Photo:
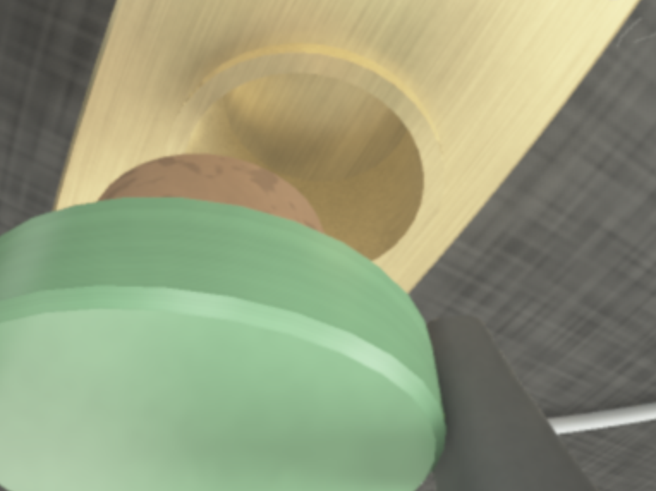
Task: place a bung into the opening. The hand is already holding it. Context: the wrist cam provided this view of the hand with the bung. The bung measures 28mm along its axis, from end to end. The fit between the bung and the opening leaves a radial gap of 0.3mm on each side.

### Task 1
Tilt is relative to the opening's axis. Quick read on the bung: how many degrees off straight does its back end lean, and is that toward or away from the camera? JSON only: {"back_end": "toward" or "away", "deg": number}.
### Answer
{"back_end": "away", "deg": 2.7}
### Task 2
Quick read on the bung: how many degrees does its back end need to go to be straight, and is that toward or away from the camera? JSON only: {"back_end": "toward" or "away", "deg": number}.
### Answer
{"back_end": "toward", "deg": 2.7}
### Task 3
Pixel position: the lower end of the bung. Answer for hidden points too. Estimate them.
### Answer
(205, 250)
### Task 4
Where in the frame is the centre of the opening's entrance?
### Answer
(302, 185)
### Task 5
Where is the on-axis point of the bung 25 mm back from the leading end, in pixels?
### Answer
(181, 437)
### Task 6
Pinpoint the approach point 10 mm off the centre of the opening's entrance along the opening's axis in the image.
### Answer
(294, 228)
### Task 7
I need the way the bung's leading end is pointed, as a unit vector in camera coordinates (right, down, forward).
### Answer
[0.02, -0.65, 0.76]
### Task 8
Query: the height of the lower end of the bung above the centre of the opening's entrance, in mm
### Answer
17.8 mm
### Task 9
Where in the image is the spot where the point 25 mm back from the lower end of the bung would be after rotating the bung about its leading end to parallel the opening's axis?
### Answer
(146, 424)
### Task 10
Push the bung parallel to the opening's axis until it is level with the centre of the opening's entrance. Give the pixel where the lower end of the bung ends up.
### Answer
(234, 171)
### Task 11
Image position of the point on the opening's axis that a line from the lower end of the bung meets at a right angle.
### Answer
(287, 268)
